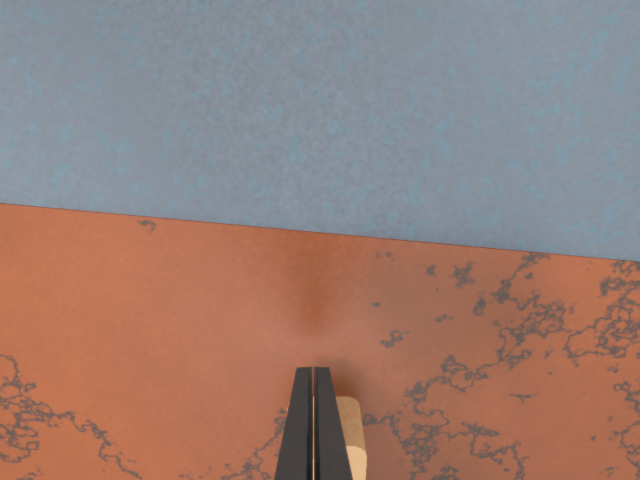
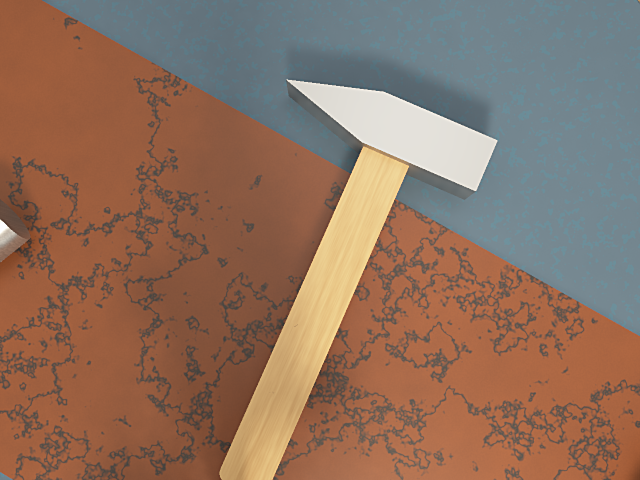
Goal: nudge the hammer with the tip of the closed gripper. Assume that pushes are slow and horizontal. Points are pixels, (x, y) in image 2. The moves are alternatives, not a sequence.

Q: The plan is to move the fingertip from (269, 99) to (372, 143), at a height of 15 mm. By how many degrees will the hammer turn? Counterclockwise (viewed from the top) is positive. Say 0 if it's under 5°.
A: -11

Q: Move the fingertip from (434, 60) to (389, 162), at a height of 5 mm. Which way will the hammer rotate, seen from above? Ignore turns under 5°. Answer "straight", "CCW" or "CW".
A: straight

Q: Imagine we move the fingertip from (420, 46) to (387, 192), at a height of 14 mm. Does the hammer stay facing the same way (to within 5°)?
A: Yes

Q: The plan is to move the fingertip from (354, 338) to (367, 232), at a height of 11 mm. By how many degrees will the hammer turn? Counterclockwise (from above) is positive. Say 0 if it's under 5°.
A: -11

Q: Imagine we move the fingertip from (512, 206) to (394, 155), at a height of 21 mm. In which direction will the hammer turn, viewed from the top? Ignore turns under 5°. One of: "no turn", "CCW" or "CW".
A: no turn

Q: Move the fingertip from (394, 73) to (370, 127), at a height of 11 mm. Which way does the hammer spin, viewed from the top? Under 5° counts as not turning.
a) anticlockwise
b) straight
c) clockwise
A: a

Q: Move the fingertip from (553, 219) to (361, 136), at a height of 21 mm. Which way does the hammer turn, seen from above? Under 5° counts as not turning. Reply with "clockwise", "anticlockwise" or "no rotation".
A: no rotation

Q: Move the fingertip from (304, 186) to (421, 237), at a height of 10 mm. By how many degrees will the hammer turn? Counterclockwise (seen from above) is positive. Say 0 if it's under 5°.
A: 47

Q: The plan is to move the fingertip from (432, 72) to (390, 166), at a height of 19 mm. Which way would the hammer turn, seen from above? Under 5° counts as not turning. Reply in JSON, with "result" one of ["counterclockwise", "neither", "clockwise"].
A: {"result": "neither"}
